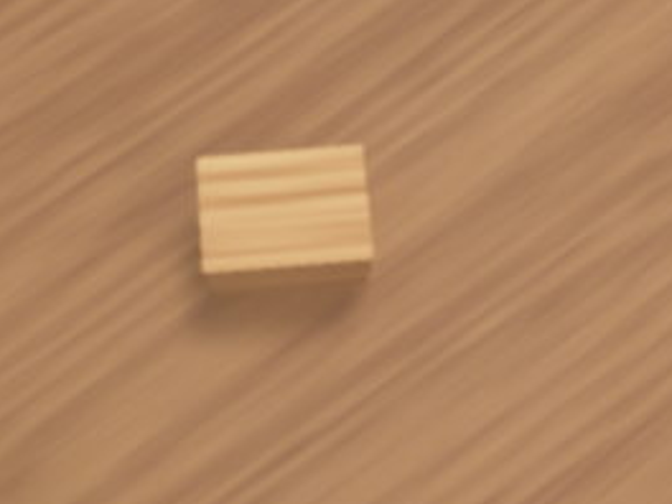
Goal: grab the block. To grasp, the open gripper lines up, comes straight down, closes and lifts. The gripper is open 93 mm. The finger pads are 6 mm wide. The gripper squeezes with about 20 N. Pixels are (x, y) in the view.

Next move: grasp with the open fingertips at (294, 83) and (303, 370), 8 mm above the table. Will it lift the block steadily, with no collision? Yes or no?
Yes
